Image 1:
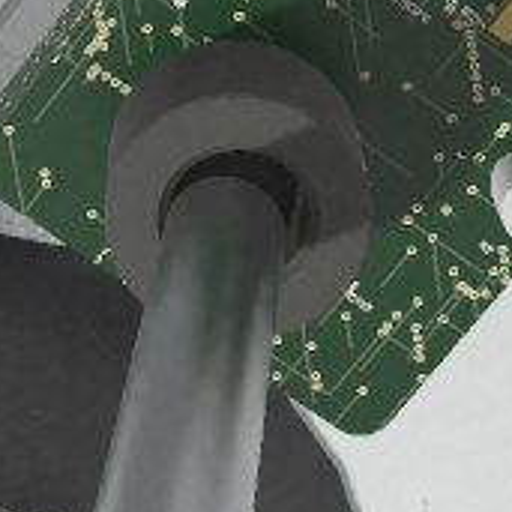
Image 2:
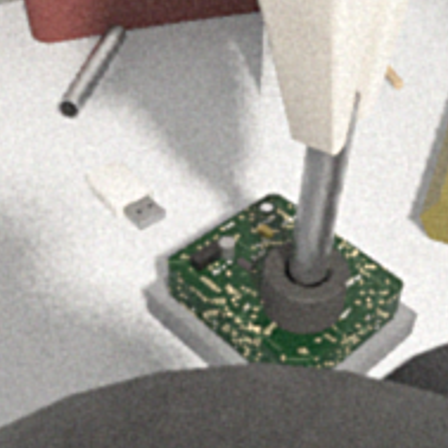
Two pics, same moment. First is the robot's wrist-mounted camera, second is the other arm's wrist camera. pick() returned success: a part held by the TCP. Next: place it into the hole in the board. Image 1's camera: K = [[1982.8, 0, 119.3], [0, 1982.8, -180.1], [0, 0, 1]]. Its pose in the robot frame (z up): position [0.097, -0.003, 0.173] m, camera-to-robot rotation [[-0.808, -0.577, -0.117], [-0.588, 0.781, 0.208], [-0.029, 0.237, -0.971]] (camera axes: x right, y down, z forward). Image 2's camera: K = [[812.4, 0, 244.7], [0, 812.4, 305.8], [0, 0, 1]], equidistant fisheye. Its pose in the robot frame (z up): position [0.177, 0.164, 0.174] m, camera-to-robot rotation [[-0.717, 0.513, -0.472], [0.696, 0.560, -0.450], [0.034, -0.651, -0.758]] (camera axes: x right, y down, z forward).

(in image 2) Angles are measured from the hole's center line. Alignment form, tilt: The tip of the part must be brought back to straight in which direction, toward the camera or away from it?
The tip must be brought back 6° toward the camera.
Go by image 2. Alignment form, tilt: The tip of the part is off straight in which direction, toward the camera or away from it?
The tip is off straight by 6° away from the camera.
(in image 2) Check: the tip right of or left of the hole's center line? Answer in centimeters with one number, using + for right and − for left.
0.0
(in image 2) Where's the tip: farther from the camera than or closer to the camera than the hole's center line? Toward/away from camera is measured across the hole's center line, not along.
Closer
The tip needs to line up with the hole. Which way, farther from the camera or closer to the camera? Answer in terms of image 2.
Farther
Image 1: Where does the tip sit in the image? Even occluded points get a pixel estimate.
(225, 231)
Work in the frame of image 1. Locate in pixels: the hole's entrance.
(238, 220)
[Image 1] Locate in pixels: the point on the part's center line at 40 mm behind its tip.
(181, 471)
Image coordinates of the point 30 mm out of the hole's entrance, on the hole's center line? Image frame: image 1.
(249, 379)
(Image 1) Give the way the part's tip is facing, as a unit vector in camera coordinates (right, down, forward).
[0.14, -0.26, 0.96]
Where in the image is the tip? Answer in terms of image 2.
(307, 267)
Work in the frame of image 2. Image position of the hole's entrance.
(306, 268)
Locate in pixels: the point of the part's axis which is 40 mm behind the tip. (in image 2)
(323, 176)
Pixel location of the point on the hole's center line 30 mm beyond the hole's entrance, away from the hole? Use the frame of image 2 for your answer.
(316, 194)
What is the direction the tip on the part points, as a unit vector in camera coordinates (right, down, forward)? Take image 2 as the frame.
[-0.04, 0.56, 0.83]
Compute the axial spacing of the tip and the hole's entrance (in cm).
0.2 cm
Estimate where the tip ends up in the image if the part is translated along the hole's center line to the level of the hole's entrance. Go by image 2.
(307, 271)
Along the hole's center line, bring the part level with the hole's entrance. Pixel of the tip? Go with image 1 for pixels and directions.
(225, 223)
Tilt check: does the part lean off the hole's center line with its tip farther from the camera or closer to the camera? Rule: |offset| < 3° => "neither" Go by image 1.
neither
